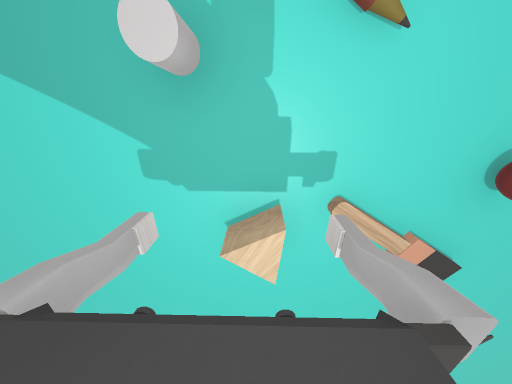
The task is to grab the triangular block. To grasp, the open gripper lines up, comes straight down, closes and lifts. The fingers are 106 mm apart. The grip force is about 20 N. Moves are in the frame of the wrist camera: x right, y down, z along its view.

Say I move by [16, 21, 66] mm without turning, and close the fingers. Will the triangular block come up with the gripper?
Yes

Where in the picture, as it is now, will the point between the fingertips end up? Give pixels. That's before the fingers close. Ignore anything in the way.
[262, 234]

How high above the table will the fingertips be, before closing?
12 mm
